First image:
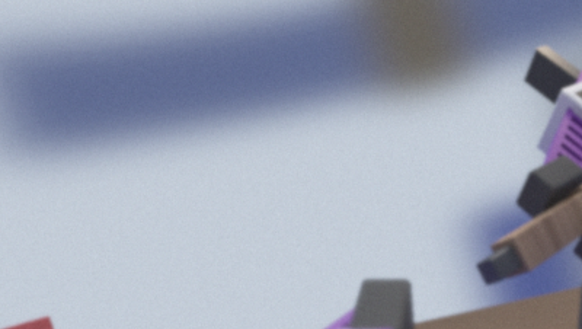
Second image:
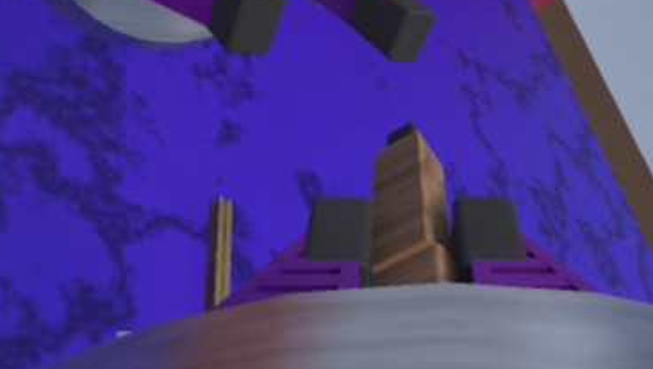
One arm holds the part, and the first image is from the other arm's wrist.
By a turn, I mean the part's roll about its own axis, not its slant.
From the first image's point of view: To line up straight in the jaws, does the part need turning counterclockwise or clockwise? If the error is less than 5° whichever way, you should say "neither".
counterclockwise
